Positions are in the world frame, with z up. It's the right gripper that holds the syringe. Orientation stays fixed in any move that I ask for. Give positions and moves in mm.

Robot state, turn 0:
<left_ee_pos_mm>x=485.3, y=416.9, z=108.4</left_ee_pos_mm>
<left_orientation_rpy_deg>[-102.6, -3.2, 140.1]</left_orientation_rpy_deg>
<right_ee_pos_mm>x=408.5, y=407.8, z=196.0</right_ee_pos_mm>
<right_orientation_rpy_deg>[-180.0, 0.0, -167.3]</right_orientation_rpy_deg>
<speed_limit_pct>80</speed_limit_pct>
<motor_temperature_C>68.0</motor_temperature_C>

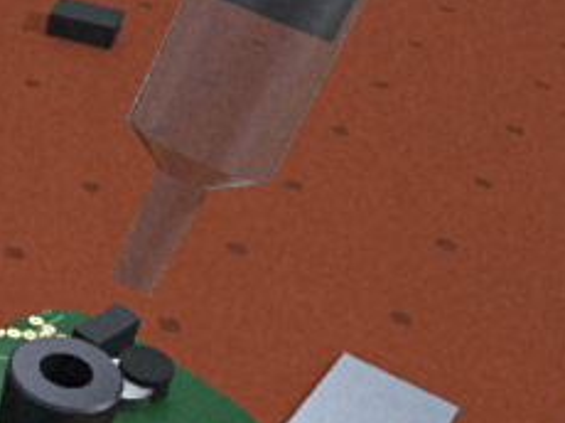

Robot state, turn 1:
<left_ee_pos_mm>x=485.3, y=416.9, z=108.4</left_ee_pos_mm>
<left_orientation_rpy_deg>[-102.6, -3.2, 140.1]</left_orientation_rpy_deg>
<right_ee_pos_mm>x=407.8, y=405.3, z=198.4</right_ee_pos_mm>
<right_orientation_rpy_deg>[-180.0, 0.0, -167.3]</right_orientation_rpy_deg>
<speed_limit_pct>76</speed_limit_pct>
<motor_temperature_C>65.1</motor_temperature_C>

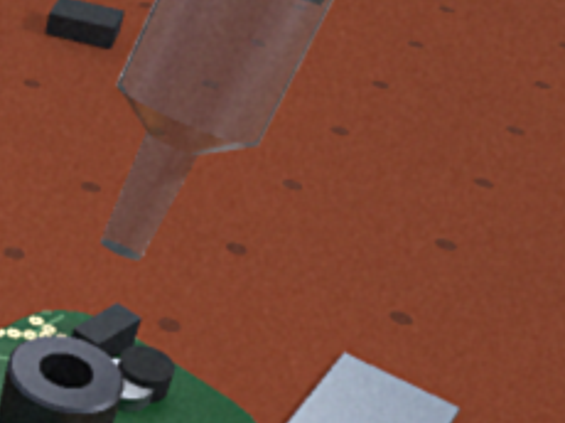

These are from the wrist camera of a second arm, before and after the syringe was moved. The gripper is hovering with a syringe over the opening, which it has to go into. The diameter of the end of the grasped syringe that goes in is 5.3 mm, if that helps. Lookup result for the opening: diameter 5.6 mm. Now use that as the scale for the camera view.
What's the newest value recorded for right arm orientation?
[-180.0, 0.0, -167.3]

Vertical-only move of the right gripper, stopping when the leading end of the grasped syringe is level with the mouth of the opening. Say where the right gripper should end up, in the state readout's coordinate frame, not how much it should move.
x=407.8, y=405.3, z=185.9

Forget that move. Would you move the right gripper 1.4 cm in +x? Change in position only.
x=14.0, y=0.0, z=0.0
